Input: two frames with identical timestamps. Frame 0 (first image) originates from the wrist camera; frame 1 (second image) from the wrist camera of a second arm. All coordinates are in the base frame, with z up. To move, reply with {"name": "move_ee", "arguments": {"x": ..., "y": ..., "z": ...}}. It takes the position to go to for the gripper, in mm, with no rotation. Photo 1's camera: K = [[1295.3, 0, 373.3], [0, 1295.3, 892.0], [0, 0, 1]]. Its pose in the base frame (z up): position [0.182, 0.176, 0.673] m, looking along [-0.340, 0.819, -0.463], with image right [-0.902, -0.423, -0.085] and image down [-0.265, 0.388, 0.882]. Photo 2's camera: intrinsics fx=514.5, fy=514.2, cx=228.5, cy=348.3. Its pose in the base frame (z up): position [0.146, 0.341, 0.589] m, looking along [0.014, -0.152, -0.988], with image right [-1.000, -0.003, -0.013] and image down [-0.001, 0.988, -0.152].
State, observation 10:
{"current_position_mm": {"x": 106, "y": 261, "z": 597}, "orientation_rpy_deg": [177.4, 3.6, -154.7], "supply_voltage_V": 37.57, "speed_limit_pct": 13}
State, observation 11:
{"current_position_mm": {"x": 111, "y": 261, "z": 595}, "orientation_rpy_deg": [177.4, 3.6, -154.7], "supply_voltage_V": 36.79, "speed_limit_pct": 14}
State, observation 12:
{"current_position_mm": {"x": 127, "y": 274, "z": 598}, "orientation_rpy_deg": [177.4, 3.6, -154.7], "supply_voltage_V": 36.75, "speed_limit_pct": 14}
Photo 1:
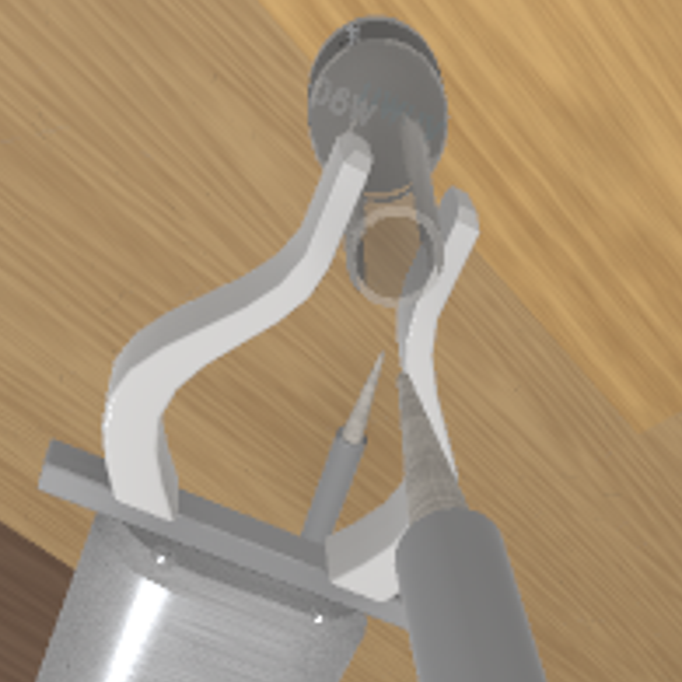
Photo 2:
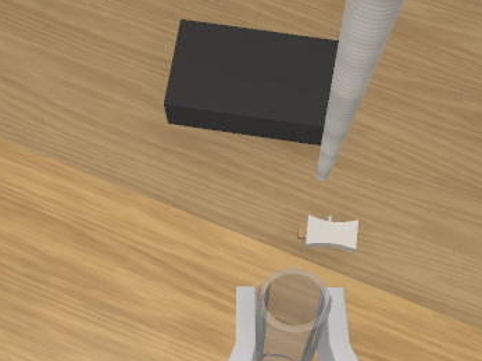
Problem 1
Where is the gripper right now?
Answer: {"x": 127, "y": 274, "z": 598}

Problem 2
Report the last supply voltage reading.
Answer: 36.75 V
